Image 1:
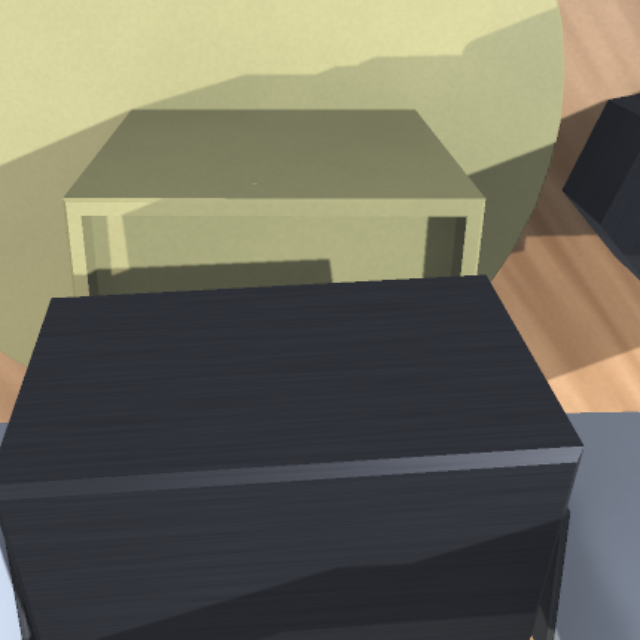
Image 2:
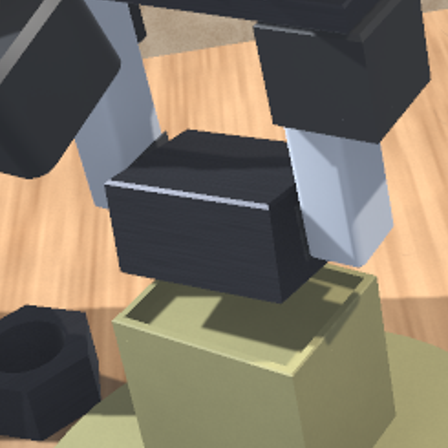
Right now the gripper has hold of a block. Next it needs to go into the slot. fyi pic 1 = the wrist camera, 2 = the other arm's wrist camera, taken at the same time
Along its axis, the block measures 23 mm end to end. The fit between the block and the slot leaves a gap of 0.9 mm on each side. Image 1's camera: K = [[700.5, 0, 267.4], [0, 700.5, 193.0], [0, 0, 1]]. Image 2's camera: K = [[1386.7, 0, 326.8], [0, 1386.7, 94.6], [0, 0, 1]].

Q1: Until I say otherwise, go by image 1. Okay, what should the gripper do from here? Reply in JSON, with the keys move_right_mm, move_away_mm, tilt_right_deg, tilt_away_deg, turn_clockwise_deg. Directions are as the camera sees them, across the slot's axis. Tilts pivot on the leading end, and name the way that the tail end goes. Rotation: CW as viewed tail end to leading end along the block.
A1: {"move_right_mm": 0.0, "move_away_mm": -0.6, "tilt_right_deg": -4, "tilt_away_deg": -8, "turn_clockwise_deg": 1}
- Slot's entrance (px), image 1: (273, 338)
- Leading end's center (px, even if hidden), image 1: (273, 396)
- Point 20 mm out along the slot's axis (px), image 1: (273, 451)
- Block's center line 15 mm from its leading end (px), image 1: (285, 518)
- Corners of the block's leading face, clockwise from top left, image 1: (61, 299), (475, 276), (445, 475), (102, 498)
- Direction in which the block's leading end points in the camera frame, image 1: [-0.06, -0.48, 0.87]
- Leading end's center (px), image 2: (238, 257)
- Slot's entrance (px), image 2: (244, 297)
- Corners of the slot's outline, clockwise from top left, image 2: (123, 316), (205, 236), (364, 277), (289, 367)
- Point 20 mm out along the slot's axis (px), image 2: (230, 224)
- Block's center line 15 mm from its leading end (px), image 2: (229, 196)
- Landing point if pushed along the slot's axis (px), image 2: (245, 295)
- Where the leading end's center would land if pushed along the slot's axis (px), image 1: (273, 342)
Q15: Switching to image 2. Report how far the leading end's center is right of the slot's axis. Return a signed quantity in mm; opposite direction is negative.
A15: +0.4
